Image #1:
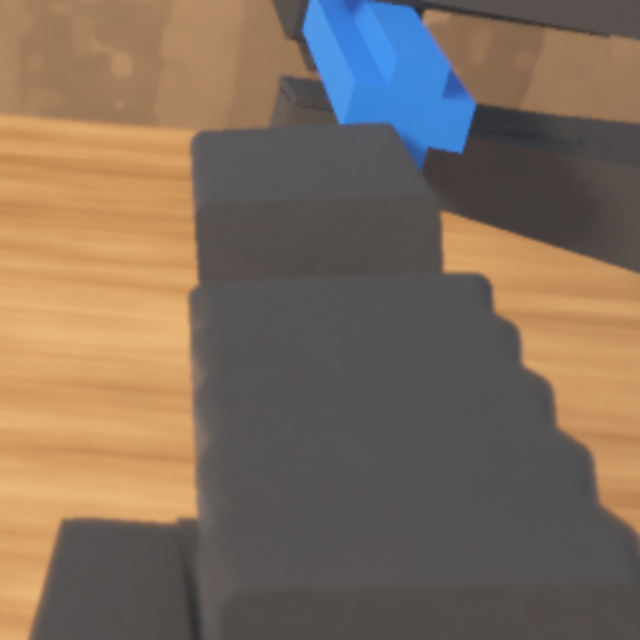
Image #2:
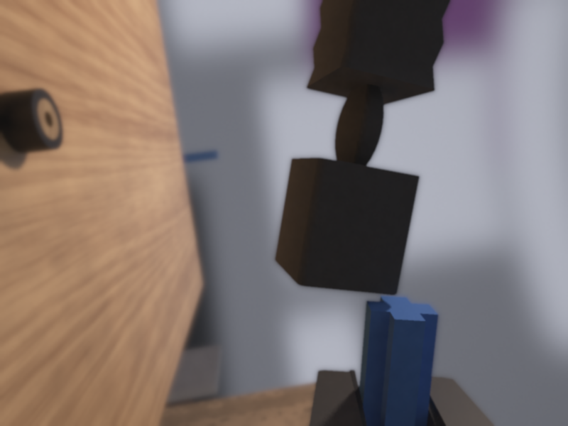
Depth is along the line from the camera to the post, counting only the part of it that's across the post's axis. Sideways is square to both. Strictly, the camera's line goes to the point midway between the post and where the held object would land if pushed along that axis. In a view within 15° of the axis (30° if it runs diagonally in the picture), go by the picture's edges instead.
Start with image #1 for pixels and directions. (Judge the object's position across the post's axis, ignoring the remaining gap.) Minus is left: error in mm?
-14.1 mm

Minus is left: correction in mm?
14.1 mm

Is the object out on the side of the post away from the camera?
Yes

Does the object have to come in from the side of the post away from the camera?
Yes

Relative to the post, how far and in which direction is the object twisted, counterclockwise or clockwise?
It's twisted 15° counterclockwise.

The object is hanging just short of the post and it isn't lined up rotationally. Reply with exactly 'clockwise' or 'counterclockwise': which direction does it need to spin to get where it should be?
clockwise

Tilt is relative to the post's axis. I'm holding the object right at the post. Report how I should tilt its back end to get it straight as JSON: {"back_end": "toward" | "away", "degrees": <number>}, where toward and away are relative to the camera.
{"back_end": "away", "degrees": 7}
